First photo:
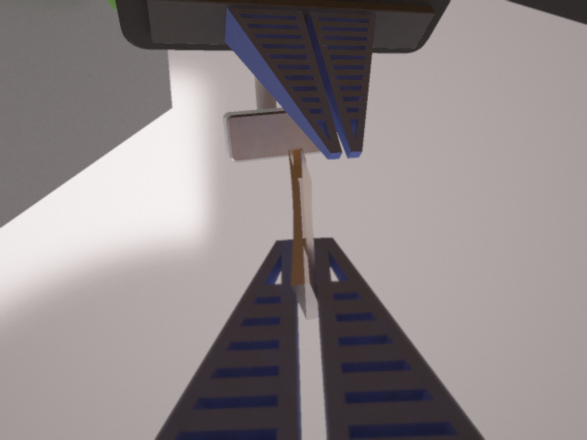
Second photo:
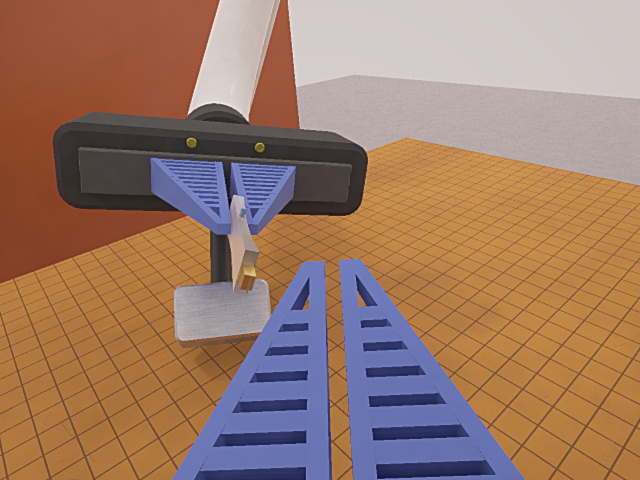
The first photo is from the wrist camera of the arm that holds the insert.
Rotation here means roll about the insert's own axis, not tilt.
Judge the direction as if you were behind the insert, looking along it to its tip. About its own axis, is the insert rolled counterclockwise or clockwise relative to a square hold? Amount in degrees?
12° counterclockwise
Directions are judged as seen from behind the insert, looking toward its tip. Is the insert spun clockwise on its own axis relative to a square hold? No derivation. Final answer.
no
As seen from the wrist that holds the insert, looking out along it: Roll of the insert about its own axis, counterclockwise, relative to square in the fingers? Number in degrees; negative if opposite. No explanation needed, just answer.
12
